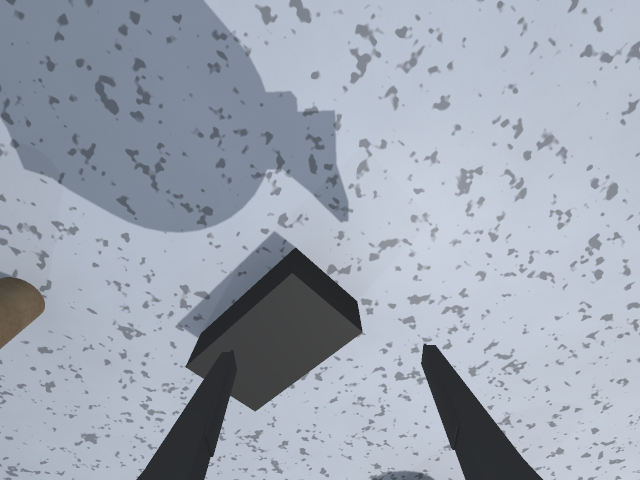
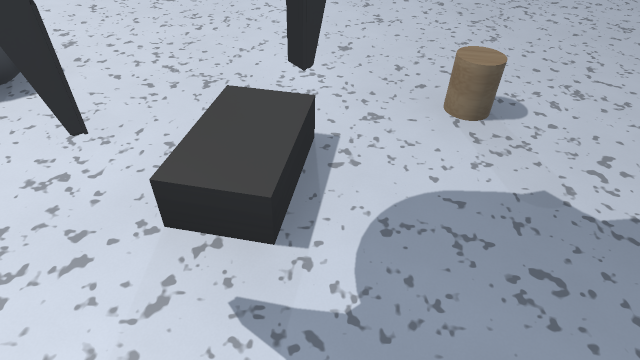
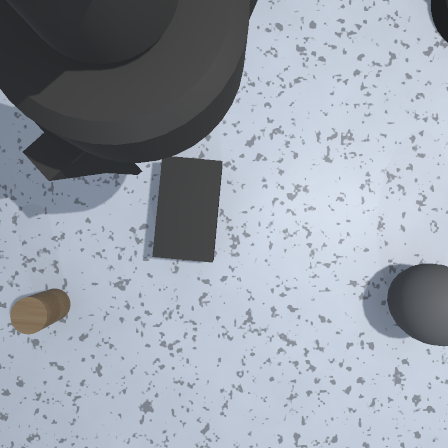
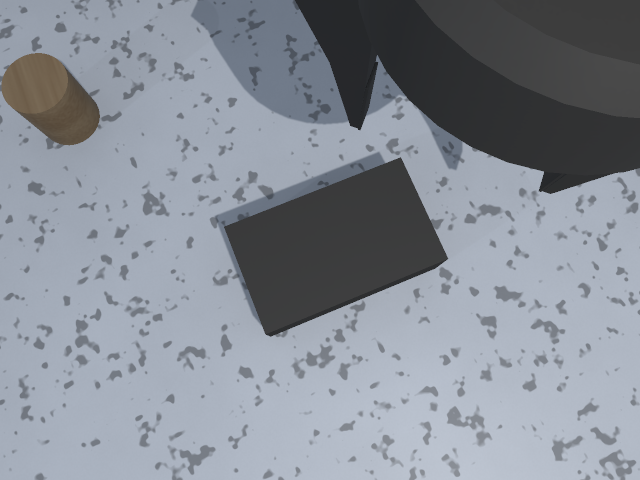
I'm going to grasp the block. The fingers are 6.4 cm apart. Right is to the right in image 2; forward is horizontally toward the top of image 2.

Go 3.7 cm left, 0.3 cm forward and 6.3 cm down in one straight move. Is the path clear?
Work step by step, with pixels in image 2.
Path of the gripper's tip: (203, 91) to (137, 231)
Height above the table: 6.8 cm to 0.5 cm
After 4.9 cm, a finger hits the block at (229, 158).
Answer: No.
